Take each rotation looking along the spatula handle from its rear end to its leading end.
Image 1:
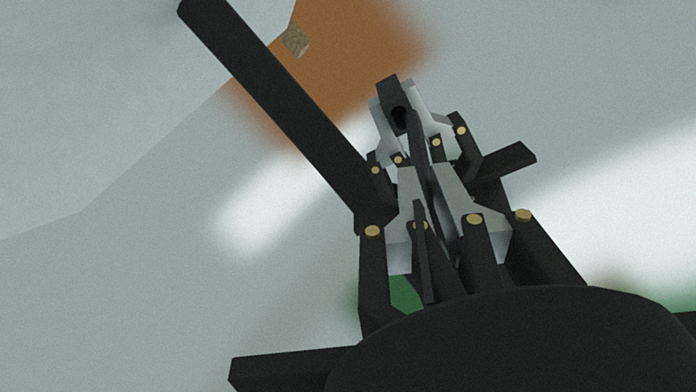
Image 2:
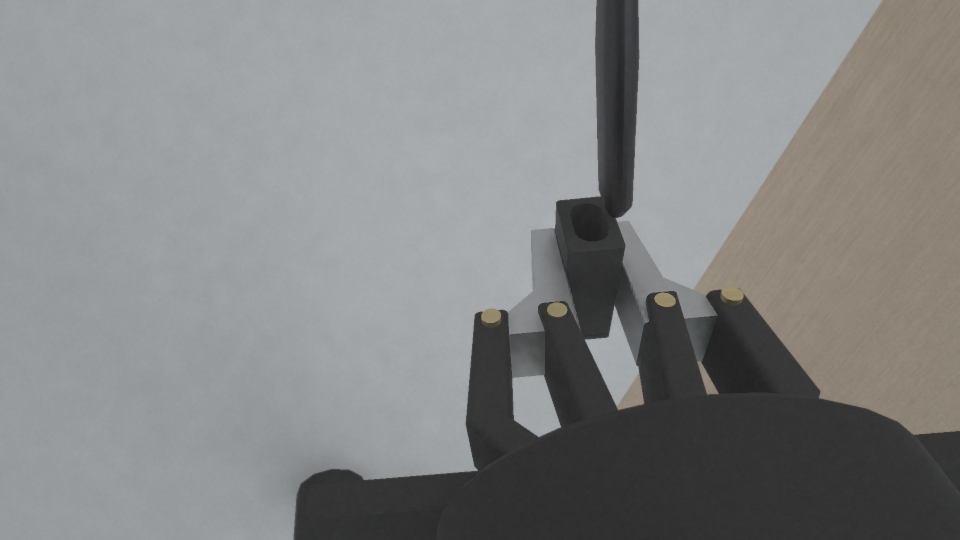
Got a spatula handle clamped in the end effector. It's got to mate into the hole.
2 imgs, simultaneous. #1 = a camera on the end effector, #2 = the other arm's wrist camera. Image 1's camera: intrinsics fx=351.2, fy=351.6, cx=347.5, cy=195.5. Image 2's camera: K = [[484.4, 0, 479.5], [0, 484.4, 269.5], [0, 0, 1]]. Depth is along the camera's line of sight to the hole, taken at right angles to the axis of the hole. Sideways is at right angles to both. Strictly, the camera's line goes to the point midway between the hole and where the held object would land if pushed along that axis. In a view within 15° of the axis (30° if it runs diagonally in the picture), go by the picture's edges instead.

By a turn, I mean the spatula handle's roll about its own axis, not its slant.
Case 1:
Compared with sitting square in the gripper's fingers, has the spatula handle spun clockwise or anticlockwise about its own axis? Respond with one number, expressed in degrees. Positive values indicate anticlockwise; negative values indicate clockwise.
21.9
